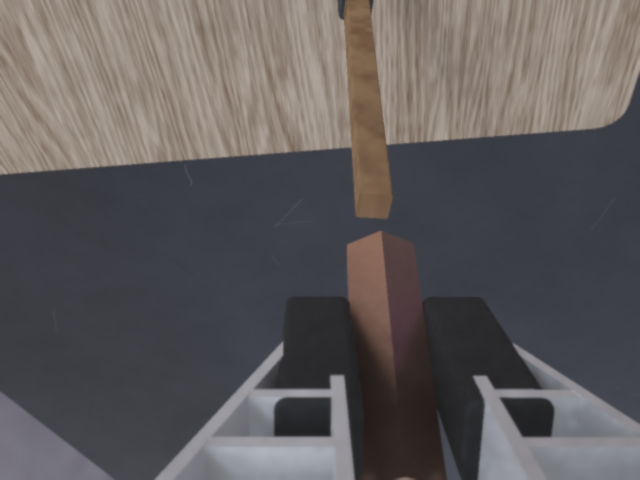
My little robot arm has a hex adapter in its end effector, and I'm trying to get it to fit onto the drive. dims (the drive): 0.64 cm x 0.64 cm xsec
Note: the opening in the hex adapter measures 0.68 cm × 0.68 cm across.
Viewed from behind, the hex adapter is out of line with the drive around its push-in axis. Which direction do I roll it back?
Clockwise
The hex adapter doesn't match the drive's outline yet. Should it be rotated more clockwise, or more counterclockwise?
It should be rotated more clockwise.
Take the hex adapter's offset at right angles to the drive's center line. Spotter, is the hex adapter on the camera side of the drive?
No
